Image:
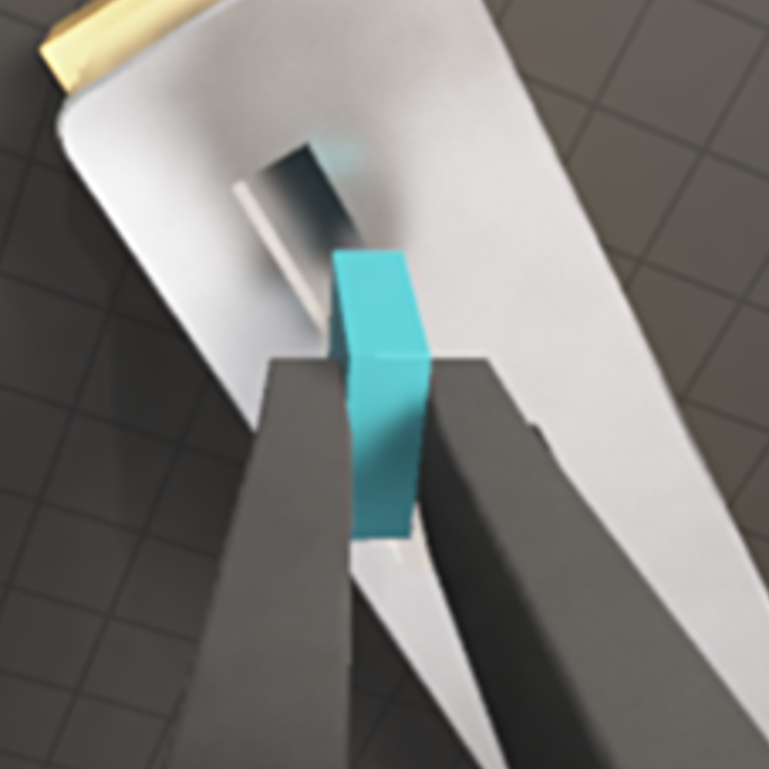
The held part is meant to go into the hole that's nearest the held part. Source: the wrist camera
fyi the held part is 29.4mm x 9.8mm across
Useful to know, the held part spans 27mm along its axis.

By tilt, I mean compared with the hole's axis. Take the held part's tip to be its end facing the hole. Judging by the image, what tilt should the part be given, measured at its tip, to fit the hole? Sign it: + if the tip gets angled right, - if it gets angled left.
-3°
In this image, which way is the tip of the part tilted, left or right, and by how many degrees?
Right, 3 degrees
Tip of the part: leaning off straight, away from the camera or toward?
Toward
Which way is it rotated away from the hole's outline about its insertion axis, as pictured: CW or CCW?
CW
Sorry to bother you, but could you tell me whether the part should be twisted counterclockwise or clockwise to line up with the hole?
Counterclockwise
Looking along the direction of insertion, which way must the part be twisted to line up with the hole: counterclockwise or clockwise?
counterclockwise
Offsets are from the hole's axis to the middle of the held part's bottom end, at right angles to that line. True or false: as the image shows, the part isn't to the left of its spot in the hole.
True
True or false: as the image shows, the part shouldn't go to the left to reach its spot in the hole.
False
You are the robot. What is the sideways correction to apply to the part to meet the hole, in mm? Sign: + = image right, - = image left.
-2 mm
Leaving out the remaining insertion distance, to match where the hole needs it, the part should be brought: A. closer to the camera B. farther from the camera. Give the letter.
A
